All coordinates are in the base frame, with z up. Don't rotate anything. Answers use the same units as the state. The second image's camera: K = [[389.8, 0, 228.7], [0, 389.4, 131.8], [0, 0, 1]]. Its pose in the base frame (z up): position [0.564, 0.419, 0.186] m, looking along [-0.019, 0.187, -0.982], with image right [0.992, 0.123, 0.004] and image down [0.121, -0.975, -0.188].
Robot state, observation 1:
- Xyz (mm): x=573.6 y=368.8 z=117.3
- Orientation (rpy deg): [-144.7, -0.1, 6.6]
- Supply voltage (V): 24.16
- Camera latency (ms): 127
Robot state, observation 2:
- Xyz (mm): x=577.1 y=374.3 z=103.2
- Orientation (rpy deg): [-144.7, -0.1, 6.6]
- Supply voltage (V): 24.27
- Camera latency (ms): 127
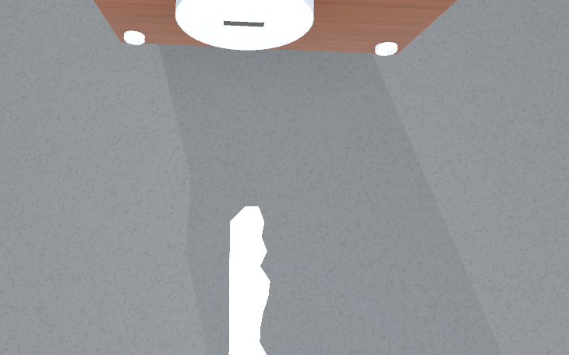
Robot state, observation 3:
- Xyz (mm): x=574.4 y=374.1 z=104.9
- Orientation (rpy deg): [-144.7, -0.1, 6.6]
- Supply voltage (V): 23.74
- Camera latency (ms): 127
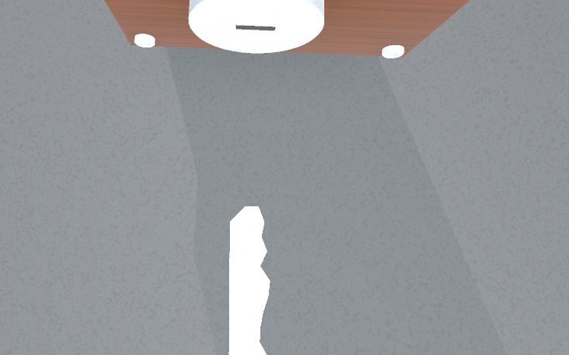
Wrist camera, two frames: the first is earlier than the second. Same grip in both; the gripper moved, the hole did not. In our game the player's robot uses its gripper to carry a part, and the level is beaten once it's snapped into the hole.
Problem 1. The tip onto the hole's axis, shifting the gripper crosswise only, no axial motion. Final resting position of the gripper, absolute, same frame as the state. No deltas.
x=574.1 y=374.1 z=101.7

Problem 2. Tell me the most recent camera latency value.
127 ms

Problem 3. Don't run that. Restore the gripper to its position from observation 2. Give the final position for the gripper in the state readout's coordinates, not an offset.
x=577.1 y=374.3 z=103.2
